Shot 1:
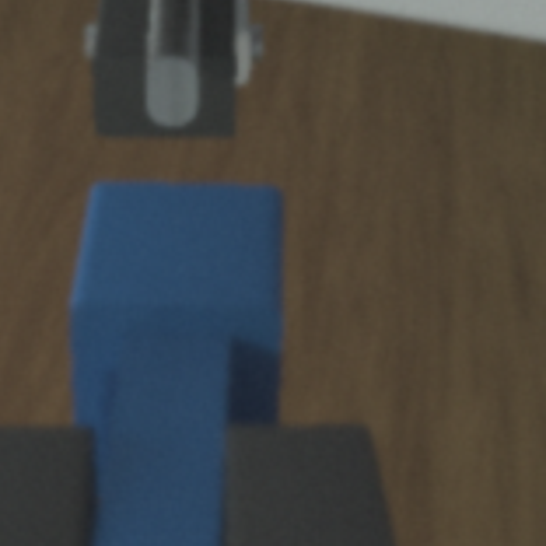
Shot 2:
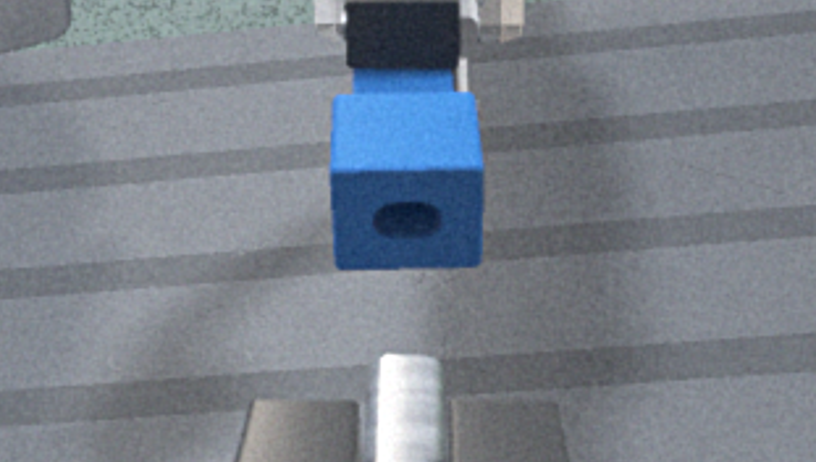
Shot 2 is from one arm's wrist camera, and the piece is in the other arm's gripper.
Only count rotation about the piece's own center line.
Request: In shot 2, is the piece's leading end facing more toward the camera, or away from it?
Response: toward

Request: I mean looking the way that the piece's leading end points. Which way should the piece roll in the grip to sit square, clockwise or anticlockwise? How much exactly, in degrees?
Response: anticlockwise, 0.1 degrees
